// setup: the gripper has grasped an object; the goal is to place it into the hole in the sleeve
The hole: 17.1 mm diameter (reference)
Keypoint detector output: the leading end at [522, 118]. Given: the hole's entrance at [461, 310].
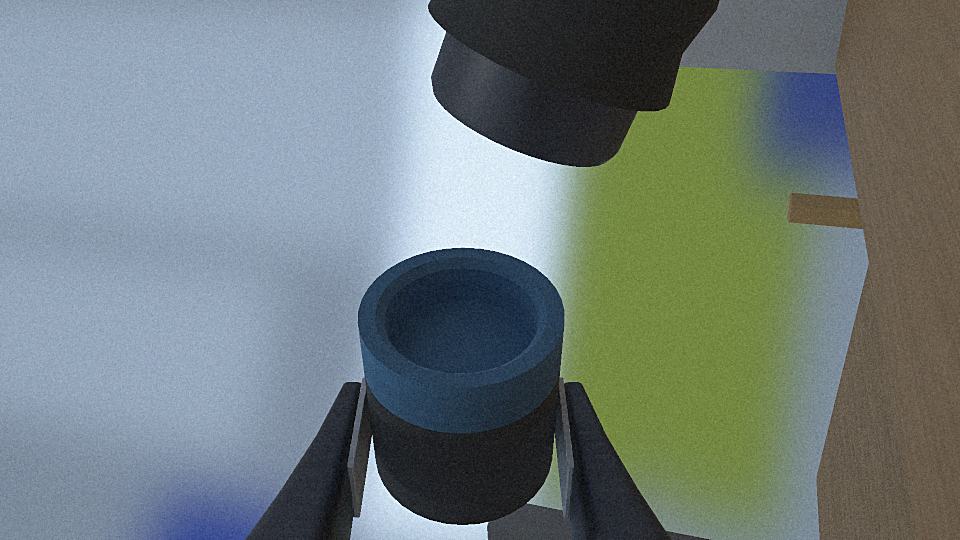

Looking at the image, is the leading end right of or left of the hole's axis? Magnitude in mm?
Right, 5.7 mm
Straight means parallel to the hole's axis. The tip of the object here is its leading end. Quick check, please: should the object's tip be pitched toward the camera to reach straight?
No
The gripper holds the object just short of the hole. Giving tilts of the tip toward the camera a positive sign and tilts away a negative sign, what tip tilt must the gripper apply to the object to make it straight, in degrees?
-9.0°
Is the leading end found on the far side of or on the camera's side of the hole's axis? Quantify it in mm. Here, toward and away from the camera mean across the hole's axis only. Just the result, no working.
Camera's side, 6.7 mm
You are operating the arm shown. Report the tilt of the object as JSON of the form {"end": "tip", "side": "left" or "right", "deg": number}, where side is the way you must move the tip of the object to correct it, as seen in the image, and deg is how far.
{"end": "tip", "side": "right", "deg": 19.9}
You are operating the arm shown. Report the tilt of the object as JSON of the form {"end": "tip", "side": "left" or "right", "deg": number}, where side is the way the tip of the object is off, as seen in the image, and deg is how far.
{"end": "tip", "side": "left", "deg": 19.9}
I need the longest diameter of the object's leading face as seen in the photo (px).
190 px
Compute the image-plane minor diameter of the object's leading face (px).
59 px
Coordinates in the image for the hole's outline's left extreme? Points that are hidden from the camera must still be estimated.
[384, 310]
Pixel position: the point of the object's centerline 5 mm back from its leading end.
[545, 62]
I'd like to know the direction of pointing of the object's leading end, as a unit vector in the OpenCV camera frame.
[-0.34, 0.81, 0.48]
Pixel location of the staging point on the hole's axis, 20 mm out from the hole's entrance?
[458, 154]
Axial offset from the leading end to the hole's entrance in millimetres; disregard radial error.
27.6 mm
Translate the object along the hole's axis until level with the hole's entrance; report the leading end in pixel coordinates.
[514, 355]
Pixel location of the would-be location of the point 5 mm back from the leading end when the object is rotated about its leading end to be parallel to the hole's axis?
[524, 62]
